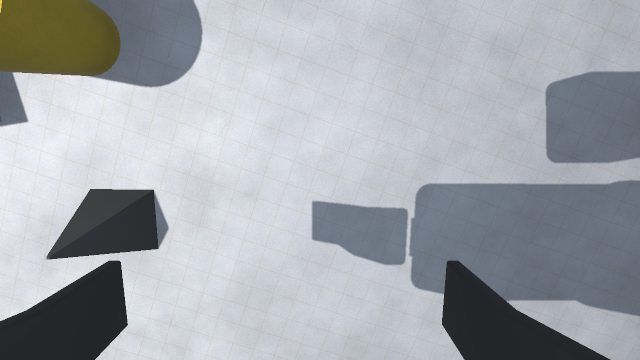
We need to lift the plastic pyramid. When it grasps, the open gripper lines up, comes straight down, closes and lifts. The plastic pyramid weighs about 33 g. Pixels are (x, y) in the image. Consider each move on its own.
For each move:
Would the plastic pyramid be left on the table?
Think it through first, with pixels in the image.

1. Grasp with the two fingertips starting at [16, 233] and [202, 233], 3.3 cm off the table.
Way in: clear.
The fingers overlap it by 2.9 cm from their tips.
Width at the pads: 1.9 cm
Once gripped, the pads press on it about 20° from head-on.
Weight: about 33 g
Center of mass: [109, 227], 0.0 cm horizontally from the middle of where it's gripped
The pads can hold that.
Answer: No.

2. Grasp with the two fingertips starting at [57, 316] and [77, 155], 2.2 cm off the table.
Way in: clear.
The fingers overlap it by 1.9 cm from their tips.
They meet a corner or a slope.
That's too steep for friction to hold.
Answer: Yes.

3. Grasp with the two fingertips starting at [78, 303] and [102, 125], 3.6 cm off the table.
Way in: clear.
The fingers overlap it by 2.6 cm from their tips.
Width at the pads: 2.0 cm
Once gripped, the pads press on it about 20° from head-on.
Weight: about 33 g
Center of mass: [109, 227], 0.0 cm horizontally from the middle of where it's gripped
The pads can hold that.
Answer: No.
